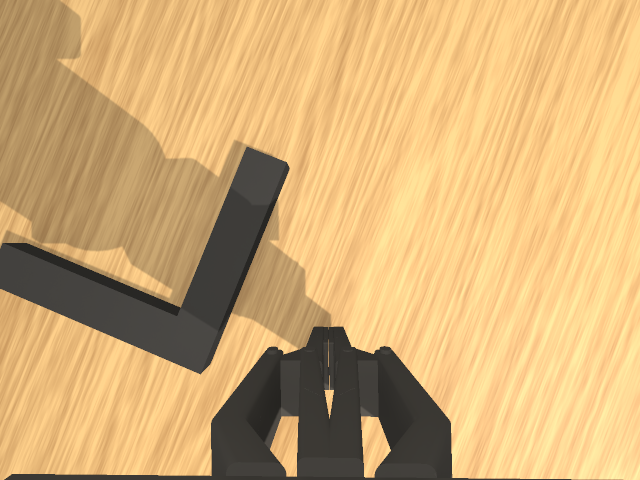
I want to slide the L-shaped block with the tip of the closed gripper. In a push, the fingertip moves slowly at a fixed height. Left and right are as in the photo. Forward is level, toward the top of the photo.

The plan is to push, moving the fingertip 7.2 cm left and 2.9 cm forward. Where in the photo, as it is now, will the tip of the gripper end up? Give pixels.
(200, 292)

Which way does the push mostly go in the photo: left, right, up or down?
left

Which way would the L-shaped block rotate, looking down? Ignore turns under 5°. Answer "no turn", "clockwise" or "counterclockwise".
no turn
